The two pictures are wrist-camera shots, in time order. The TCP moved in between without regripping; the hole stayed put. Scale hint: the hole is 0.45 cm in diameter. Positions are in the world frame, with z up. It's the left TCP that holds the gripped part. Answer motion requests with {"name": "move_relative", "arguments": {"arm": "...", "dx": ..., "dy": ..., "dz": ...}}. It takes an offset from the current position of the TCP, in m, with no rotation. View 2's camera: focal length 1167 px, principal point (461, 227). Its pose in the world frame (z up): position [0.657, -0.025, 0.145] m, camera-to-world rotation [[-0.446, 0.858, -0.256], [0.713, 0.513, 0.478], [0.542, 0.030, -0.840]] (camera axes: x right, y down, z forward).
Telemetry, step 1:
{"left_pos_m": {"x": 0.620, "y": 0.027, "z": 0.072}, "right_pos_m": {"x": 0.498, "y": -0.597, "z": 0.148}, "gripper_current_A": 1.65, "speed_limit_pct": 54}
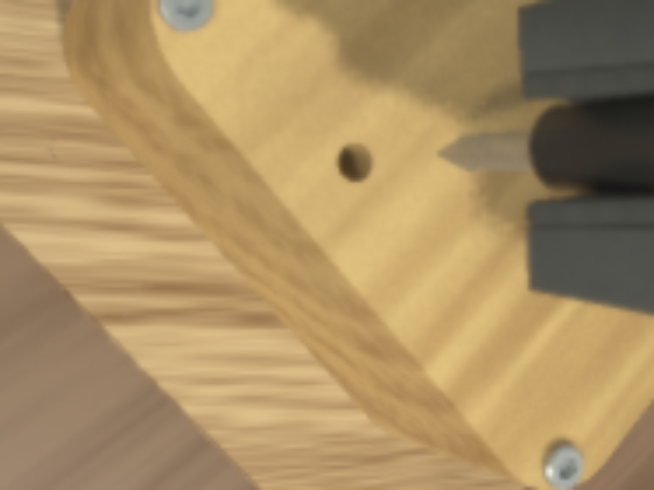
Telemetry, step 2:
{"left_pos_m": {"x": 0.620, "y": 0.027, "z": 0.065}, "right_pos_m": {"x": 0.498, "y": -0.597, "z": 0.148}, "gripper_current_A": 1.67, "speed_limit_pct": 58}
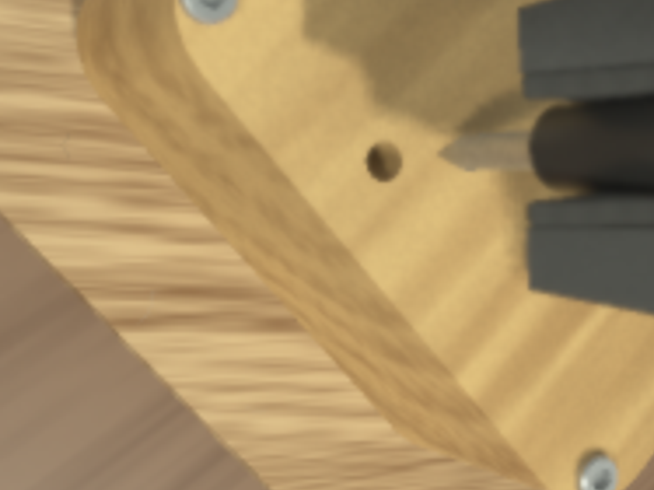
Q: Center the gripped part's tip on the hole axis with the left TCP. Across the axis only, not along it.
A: {"name": "move_relative", "arguments": {"arm": "left", "dx": 0.002, "dy": -0.002, "dz": 0.000}}

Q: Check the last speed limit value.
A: 58%

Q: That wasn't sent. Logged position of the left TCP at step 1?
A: {"x": 0.620, "y": 0.027, "z": 0.072}
